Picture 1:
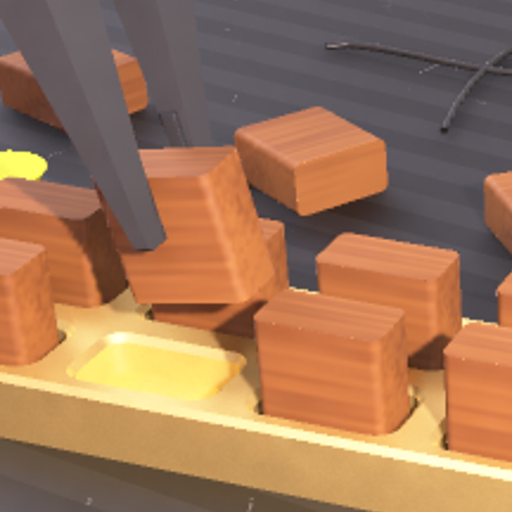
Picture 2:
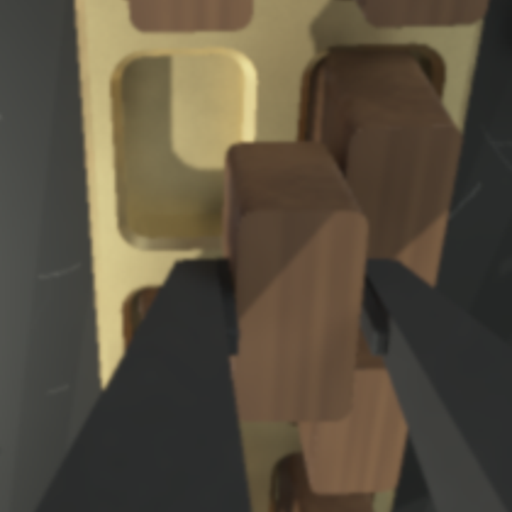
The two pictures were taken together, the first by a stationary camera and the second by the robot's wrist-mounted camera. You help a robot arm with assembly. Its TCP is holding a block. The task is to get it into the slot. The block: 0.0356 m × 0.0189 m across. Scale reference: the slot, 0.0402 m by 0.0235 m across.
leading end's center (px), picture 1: (205, 287)
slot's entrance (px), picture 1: (157, 365)
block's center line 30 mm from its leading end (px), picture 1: (171, 185)
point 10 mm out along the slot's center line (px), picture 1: (153, 333)
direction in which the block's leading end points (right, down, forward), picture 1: [0.16, 0.84, 0.51]
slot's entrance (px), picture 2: (183, 156)
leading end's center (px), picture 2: (273, 234)
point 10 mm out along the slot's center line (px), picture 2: (186, 181)
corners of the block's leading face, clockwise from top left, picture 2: (225, 141), (330, 141), (318, 320), (220, 320)
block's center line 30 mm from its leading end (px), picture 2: (292, 303)
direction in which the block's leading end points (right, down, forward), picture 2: [0.00, -0.42, 0.91]
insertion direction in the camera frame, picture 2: [-0.04, -0.59, 0.81]
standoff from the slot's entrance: 0.0174 m
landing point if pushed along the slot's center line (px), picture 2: (262, 188)
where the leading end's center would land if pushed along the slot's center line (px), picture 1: (211, 343)

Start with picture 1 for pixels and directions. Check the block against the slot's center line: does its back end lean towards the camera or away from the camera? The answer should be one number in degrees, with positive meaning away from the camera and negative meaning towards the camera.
+4

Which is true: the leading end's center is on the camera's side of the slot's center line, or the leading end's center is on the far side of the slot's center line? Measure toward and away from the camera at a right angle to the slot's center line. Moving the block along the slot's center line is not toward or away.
far side

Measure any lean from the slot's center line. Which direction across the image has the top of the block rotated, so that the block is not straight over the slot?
Left

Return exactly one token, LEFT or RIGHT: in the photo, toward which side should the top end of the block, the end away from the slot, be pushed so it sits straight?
RIGHT
